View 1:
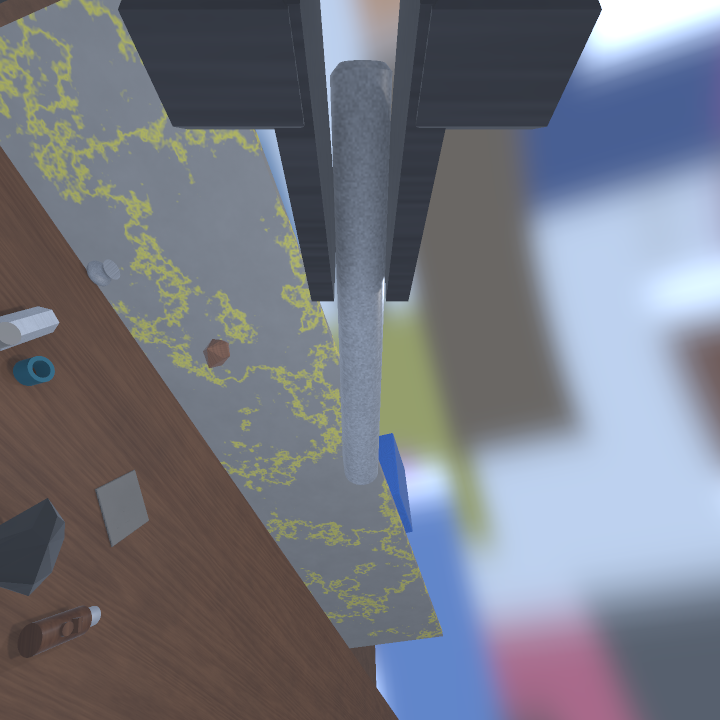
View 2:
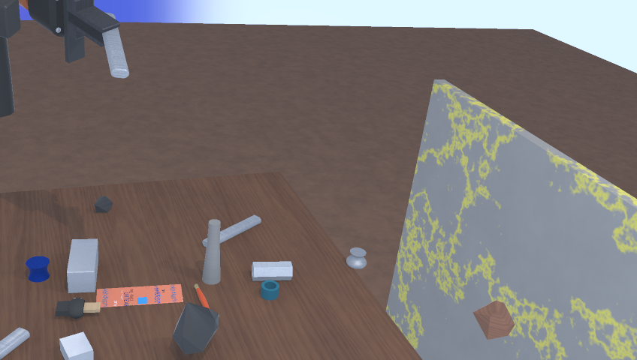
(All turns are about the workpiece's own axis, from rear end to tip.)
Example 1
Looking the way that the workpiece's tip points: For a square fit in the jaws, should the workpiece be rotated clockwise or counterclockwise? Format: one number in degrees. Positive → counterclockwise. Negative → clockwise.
-8
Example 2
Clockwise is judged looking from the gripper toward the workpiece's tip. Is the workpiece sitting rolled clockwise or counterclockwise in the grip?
Counterclockwise
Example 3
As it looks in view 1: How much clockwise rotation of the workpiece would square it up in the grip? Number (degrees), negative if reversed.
8
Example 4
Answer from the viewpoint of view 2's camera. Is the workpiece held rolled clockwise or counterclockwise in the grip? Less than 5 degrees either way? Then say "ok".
Clockwise
